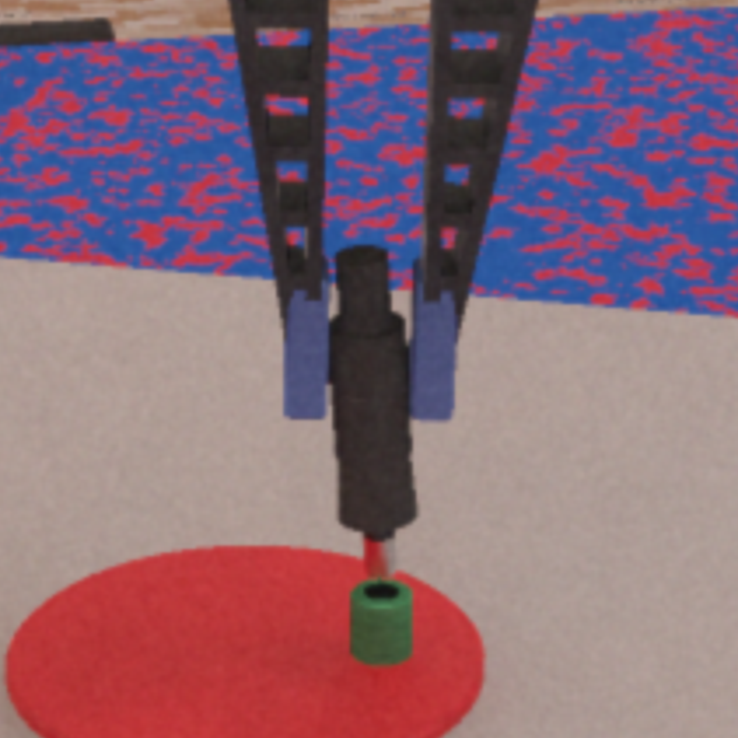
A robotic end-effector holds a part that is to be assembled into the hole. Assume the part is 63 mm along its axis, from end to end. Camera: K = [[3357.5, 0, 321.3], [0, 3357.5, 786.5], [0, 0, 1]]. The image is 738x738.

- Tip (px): (381, 570)
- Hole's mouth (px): (381, 591)
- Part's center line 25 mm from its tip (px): (373, 448)
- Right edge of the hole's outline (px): (400, 591)
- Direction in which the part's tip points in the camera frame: [0.06, 0.85, 0.52]
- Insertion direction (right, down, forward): [0.01, 0.86, 0.52]
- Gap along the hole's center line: 3.7 mm
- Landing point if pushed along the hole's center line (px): (380, 588)
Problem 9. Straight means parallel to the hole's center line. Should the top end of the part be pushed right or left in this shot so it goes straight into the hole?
Right.
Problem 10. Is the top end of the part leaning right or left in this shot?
Left.
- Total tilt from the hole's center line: 3°
